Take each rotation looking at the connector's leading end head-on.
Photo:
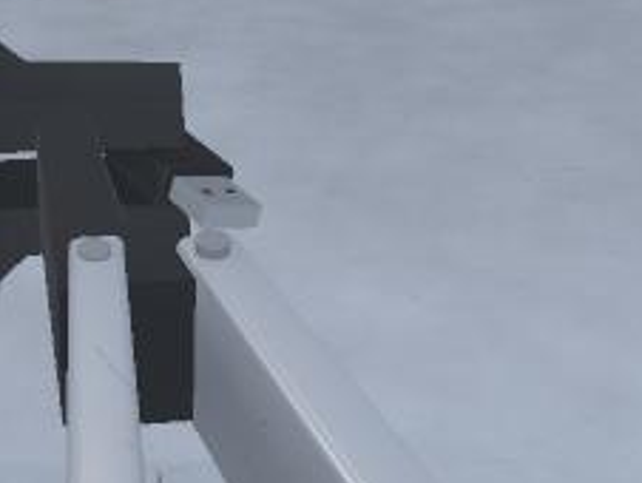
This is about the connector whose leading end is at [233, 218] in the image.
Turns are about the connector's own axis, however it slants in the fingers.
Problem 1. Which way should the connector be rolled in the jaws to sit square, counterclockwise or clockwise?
counterclockwise
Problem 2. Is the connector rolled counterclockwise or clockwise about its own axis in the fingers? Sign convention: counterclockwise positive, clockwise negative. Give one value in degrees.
-16.6
